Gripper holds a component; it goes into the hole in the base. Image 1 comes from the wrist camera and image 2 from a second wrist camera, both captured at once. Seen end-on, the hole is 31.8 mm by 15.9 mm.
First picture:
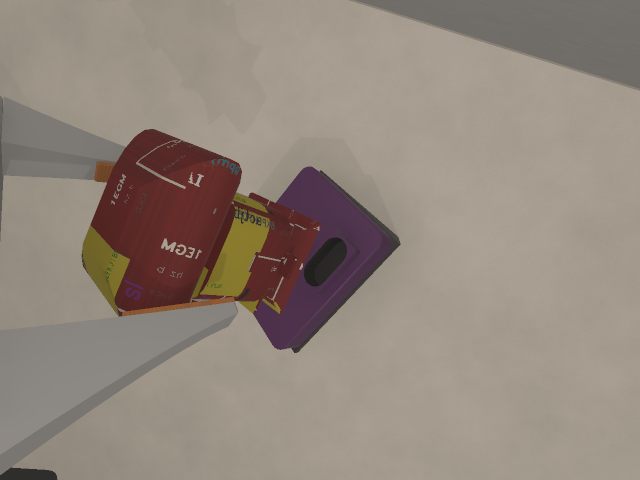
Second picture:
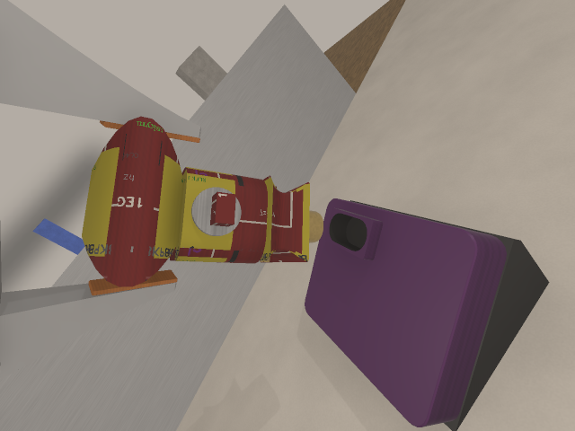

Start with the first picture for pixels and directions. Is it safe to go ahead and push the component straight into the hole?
No. Swing the component's rear end 2.9° toward the viewer, pivoting on its leading end. Roll it 19.1° clockwise, as seen from its rear end. Shift the component 0.0021 m toward the top of the picture and 0.0031 m toward the viewer. Then guide it straight in.

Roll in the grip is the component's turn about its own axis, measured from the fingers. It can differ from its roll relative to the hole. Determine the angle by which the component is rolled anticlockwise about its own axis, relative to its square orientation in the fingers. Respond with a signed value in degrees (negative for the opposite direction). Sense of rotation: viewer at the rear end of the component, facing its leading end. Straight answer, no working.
28.5
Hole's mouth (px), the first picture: (324, 261)
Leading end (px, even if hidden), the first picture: (293, 259)
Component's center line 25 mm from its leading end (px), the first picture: (258, 250)
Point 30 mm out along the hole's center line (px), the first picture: (293, 254)
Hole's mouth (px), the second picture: (346, 231)
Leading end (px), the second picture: (306, 228)
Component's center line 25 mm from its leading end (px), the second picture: (256, 224)
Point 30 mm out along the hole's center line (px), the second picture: (294, 222)
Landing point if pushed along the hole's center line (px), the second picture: (349, 235)
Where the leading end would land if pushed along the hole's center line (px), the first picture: (319, 264)

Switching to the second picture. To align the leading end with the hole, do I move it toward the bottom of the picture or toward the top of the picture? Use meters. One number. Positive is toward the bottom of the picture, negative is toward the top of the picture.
-0.0019
